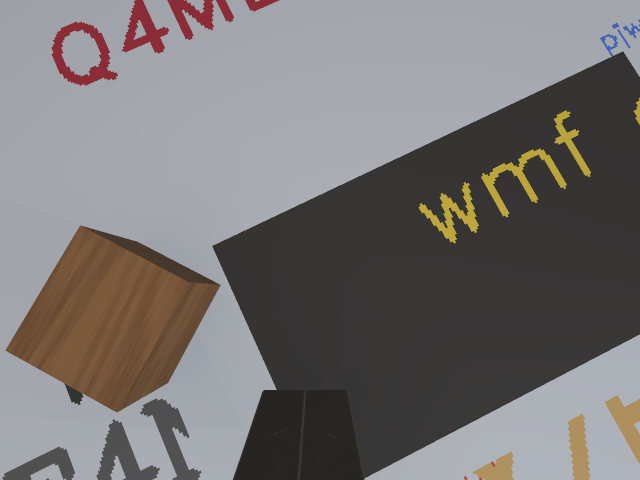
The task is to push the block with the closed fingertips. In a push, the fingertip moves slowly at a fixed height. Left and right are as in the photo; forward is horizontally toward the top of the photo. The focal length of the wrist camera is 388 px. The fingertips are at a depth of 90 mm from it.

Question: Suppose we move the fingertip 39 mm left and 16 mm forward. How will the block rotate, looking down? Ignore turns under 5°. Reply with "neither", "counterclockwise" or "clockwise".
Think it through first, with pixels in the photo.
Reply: The push goes from [305, 434] to [141, 364].
In the photo, it goes mostly left.
The center of mass is at [128, 312]. Projected to the push's height, it's at [123, 313].
The push's line passes below the center of mass.
Pushing left, below the center of mass, turns it clockwise.
Answer: clockwise
